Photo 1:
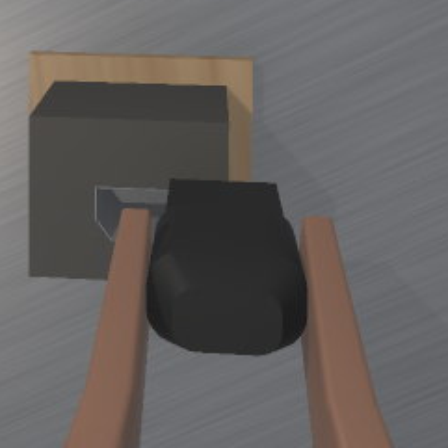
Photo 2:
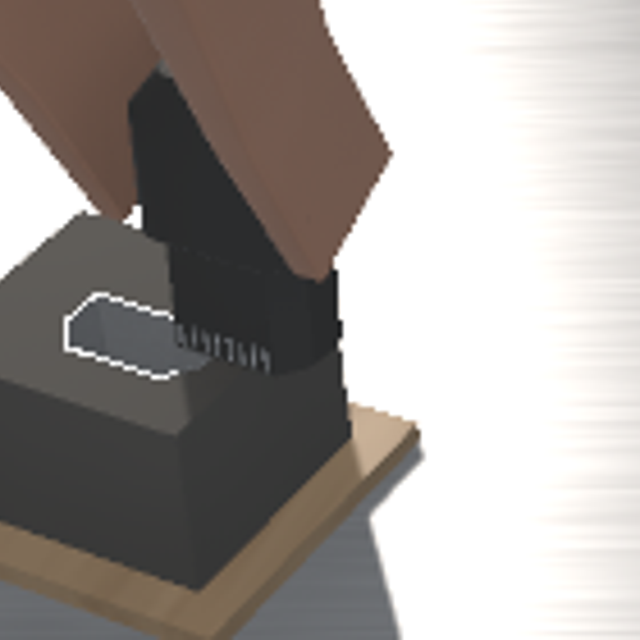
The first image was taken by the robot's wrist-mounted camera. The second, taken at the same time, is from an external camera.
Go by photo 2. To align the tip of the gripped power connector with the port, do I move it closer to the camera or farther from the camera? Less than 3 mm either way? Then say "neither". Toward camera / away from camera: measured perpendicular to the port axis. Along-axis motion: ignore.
Farther
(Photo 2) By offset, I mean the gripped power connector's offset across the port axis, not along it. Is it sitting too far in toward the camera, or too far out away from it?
Too far in toward the camera
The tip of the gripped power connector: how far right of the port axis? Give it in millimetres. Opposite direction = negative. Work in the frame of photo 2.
14.6
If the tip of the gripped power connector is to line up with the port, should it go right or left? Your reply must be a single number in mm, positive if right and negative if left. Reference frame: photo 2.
-14.6
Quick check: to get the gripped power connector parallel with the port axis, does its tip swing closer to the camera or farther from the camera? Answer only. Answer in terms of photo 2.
Farther
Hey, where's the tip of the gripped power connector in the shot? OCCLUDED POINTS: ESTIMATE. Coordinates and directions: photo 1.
(222, 206)
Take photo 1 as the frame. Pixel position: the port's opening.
(148, 215)
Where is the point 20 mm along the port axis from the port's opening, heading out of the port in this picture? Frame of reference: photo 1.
(139, 267)
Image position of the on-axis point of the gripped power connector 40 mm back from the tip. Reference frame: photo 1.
(226, 316)
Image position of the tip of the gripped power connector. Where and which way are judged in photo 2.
(250, 341)
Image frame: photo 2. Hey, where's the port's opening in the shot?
(138, 338)
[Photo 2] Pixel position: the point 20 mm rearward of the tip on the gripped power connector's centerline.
(236, 211)
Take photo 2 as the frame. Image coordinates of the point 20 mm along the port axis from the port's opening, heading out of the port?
(119, 214)
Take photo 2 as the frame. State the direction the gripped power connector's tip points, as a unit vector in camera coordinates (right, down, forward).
[0.05, 0.93, 0.36]
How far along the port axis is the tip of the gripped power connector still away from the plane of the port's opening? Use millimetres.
2.0 mm
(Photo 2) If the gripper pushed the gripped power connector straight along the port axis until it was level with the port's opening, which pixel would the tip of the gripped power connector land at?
(251, 353)
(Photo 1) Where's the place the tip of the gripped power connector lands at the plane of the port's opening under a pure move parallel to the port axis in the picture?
(222, 201)
